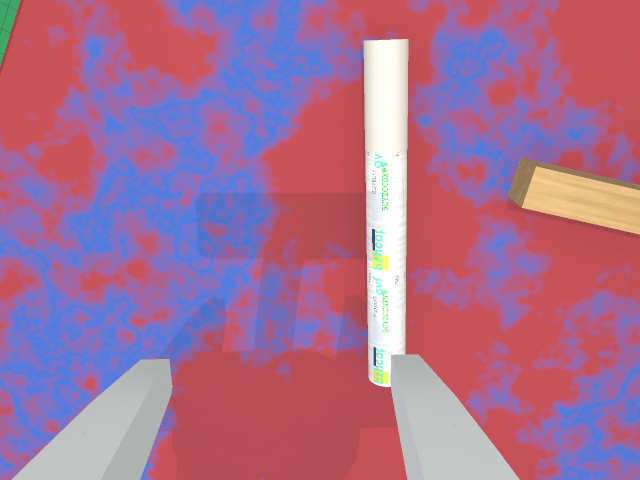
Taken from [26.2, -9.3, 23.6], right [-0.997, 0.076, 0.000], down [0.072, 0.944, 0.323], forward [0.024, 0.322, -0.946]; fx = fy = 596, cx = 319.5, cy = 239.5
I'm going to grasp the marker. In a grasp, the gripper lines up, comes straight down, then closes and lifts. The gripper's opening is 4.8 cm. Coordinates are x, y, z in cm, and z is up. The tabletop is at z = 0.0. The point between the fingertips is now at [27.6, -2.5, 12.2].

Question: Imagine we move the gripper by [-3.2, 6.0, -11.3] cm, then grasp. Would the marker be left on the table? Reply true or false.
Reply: false
